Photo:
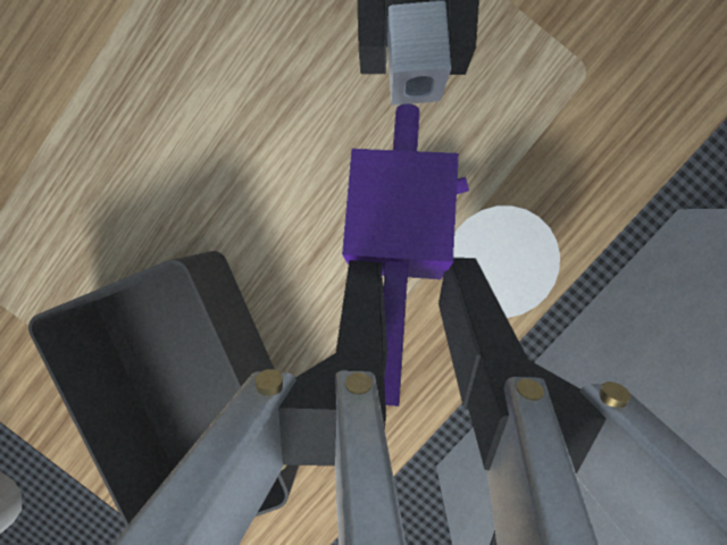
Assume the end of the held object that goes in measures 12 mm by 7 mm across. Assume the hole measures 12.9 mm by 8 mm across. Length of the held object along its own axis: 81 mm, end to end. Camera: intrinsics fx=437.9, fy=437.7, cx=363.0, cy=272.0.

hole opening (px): (419, 87)
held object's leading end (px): (407, 114)
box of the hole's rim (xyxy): [405, 77, 433, 97]
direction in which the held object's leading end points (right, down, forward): [0.08, -0.98, 0.16]
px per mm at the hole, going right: 3.4
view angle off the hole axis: 64.6 degrees
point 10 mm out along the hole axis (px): (421, 120)
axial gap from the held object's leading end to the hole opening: 9.0 mm
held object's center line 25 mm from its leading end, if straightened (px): (413, 198)
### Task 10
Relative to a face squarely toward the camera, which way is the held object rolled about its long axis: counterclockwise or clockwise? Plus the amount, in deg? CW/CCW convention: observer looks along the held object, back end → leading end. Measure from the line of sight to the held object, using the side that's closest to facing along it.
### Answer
0.4 degrees counterclockwise
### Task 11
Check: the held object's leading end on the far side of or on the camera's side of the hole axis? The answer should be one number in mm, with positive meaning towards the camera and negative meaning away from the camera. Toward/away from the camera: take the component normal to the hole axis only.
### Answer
3.5
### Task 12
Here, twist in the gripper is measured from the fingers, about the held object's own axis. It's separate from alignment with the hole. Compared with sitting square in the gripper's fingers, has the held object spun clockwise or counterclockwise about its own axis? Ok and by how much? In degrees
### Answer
6.3 degrees counterclockwise
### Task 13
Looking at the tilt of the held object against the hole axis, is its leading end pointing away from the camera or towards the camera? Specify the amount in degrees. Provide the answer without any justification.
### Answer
6.9 degrees away
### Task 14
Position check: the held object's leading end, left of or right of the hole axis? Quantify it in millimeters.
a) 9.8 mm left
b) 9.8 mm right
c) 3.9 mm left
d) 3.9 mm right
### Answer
c
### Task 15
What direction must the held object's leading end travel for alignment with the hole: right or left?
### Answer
right
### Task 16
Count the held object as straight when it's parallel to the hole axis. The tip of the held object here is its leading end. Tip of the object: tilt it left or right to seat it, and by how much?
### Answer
Left by 7.6°
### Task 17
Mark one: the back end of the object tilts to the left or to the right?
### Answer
left
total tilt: 10.2 degrees
